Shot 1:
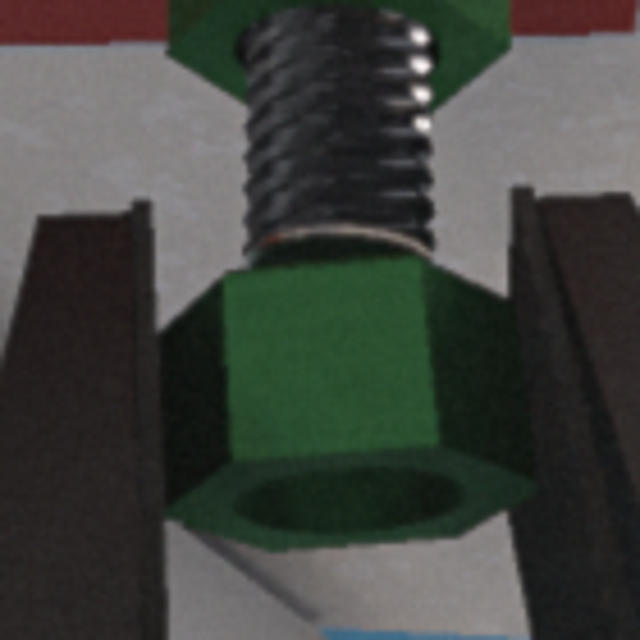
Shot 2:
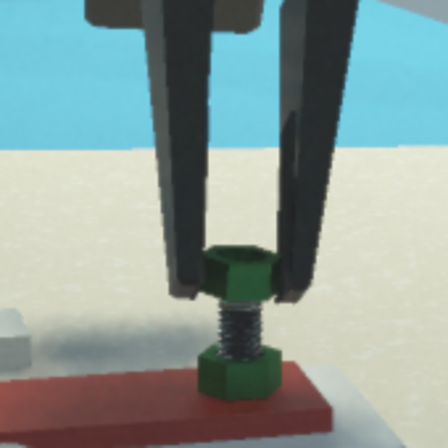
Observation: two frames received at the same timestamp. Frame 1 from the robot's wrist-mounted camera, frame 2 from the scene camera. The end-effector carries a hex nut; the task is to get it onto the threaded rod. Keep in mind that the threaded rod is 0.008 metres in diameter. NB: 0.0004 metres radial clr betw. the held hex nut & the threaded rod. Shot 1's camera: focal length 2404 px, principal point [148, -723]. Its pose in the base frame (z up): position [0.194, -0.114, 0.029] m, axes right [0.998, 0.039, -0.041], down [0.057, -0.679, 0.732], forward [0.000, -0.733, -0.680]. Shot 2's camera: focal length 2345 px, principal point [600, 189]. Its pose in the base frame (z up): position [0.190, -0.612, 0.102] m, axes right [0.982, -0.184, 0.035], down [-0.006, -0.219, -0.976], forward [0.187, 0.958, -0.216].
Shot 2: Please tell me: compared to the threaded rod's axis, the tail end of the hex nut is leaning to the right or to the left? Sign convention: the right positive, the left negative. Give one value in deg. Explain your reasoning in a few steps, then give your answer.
Leading end at [238, 292]
10 mm back along its center line: [243, 236]
If it were straight, that would be at [239, 236]
The difference has a component of 4.5 px to the right
At about 5.82 px/mm, that's 4.5 / 5.82 = 0.8 mm
Its tail end leans asin(0.8 / 10) = 5° that way, so its leading end points to the left
Final answer: +5
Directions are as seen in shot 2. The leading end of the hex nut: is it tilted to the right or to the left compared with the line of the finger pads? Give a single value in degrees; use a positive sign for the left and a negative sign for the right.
0
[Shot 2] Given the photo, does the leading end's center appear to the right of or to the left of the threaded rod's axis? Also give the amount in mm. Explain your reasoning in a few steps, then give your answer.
Leading end at [238, 292], threaded rod at [240, 301]
Gap along the axis ≈ 1.7 mm
Pushed straight on, it lands at [238, 301]
Its miss has a component of 1.4 px to the left
Scale that way ≈ 5.78 px/mm
Offset = 1.4 / 5.78 = 0.2 mm
Final answer: left, 0.2 mm
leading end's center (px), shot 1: [335, 315]
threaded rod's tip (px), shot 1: [340, 275]
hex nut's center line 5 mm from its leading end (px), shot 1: [346, 450]
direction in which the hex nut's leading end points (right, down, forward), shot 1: [-0.03, -0.75, 0.66]
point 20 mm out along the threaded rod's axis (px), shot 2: [240, 190]
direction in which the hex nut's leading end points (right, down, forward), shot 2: [-0.11, 0.97, 0.22]
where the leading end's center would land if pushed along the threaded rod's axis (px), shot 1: [334, 272]
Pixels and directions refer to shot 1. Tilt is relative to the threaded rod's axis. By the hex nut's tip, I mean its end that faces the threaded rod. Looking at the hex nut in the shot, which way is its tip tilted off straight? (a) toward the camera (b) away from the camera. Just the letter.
a
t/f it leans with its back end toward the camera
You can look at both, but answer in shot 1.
false
